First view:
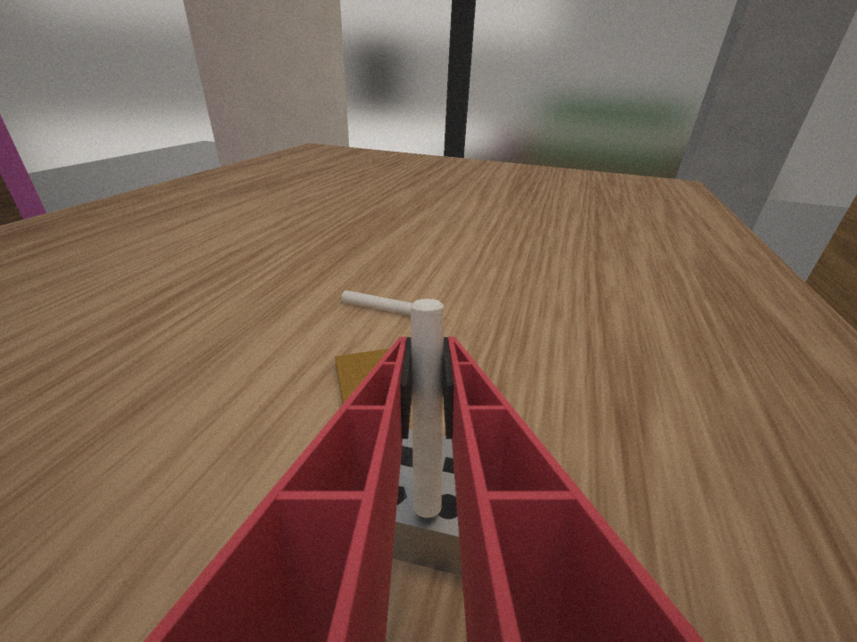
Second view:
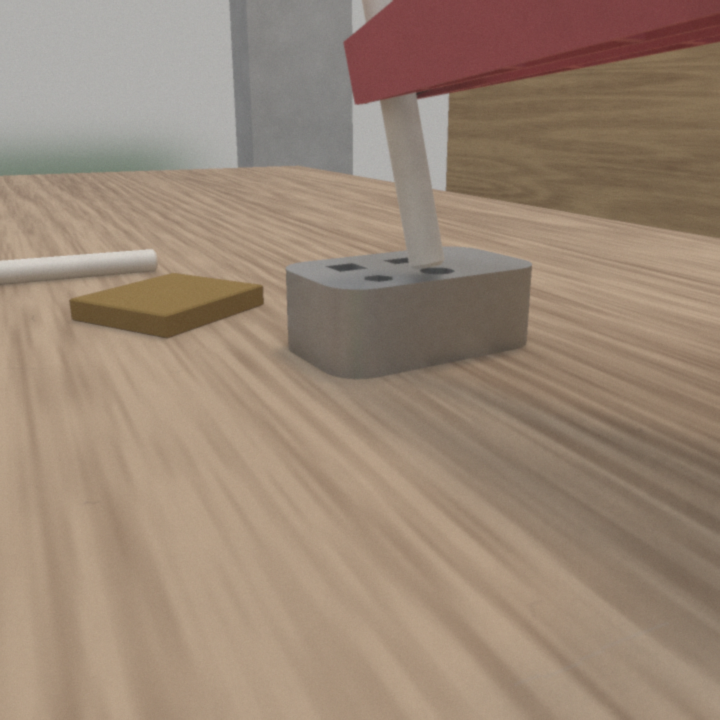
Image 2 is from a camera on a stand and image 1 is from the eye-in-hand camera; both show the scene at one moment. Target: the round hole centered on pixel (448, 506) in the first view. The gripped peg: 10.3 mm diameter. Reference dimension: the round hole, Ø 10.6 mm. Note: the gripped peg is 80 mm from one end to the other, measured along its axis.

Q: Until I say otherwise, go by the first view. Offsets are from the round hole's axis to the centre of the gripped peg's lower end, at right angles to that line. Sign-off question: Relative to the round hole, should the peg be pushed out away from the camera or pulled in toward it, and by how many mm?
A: Out away from the camera, 4.0 mm
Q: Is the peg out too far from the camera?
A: No
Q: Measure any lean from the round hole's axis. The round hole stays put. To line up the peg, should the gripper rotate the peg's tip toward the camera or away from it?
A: Rotate the tip 13.4° away from the camera.
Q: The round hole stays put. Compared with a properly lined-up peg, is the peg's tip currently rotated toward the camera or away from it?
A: The tip is rotated 13.4° toward the camera.
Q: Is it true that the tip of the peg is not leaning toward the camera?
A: No
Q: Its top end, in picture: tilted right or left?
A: left
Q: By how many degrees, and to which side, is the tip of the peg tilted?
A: 3.2° to the right
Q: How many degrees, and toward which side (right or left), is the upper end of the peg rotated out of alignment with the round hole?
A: 3.2° to the left
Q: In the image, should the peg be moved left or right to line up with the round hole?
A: Right
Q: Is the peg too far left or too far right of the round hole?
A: left
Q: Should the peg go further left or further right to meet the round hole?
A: right
